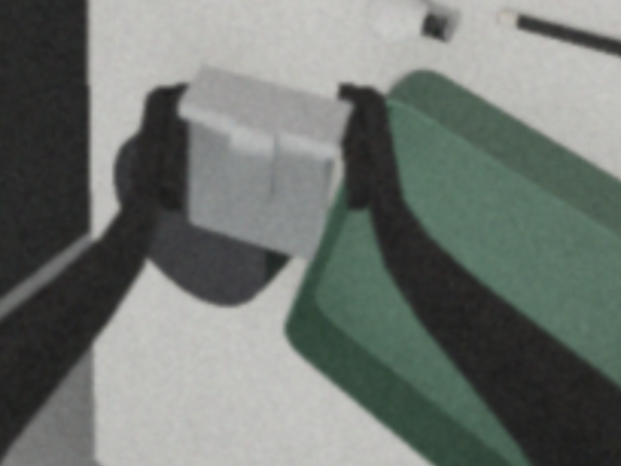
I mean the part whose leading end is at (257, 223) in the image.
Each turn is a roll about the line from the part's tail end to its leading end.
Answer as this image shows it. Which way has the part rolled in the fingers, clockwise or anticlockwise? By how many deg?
18° clockwise
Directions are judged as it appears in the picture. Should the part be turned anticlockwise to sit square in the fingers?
Yes
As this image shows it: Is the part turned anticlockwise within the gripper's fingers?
No
